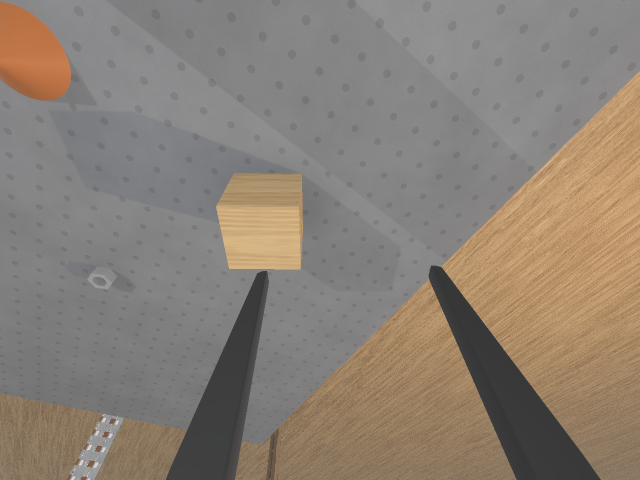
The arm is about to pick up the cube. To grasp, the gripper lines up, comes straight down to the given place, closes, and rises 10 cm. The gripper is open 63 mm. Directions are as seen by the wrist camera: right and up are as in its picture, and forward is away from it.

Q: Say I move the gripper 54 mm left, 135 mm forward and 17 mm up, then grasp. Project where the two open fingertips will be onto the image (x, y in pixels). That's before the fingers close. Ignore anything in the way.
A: (231, 237) and (306, 234)

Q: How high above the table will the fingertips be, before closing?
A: 17 mm

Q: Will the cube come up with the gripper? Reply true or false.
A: true

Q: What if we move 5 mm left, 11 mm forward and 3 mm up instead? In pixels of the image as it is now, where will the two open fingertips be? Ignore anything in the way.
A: (261, 265) and (408, 260)

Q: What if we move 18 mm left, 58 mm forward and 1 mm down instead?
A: (253, 265) and (361, 262)

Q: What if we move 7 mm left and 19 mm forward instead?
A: (260, 271) and (399, 266)
